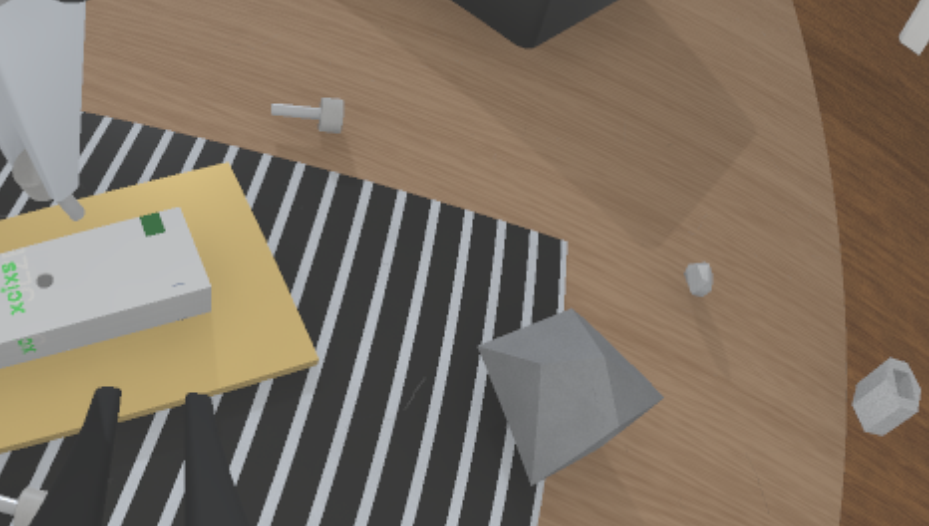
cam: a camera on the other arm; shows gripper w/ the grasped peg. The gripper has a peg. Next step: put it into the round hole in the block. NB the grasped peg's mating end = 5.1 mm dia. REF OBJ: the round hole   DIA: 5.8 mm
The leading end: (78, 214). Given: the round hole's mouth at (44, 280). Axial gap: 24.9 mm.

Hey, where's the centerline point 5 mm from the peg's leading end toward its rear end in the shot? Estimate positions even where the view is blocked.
(71, 206)
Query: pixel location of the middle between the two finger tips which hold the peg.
(43, 176)
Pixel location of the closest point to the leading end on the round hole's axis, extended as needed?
(30, 235)
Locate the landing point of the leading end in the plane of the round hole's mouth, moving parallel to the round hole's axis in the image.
(88, 260)
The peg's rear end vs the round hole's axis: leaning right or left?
Left
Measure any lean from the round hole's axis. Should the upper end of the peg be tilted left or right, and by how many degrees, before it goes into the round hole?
Right, 17 degrees
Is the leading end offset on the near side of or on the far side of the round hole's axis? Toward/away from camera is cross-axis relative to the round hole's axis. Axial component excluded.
Far side
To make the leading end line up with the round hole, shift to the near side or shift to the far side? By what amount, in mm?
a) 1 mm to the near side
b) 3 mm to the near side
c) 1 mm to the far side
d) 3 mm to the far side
b
